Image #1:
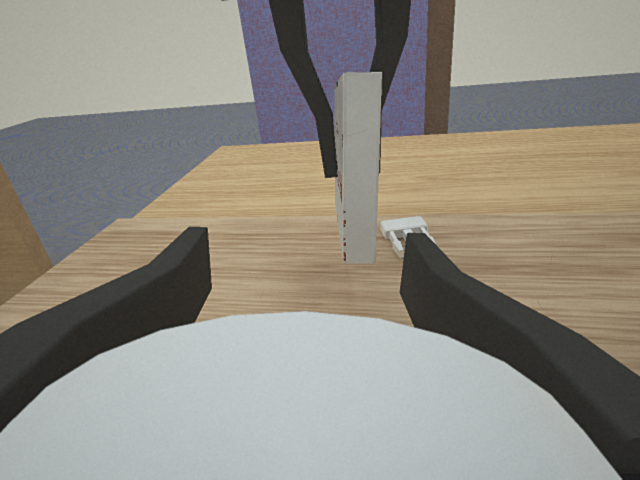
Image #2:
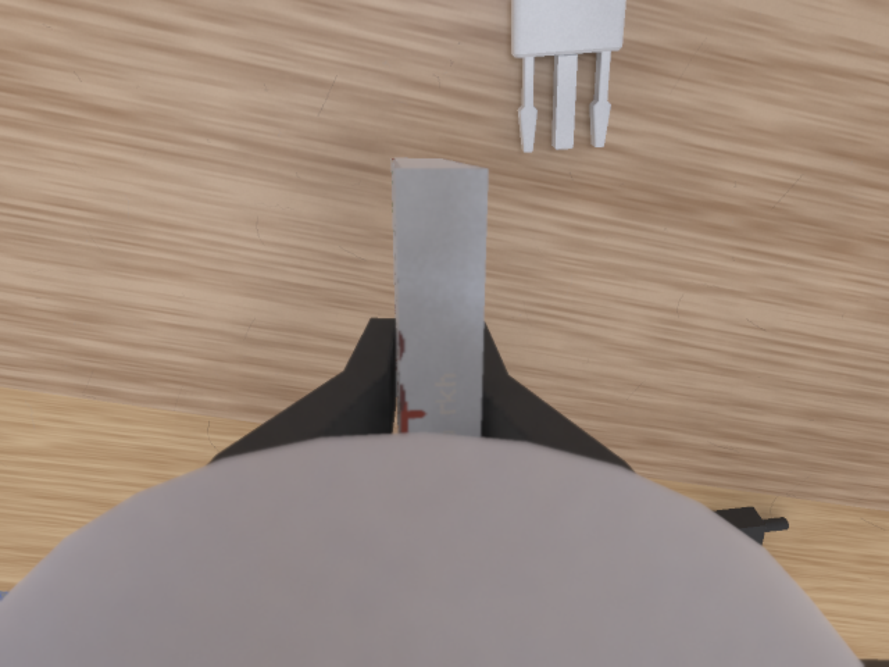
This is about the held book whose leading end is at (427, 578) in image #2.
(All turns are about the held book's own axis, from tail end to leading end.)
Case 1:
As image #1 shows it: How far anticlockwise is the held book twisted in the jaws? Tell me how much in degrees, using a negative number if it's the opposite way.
-5

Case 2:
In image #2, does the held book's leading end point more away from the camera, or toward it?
away

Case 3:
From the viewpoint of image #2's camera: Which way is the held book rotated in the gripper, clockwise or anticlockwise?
anticlockwise
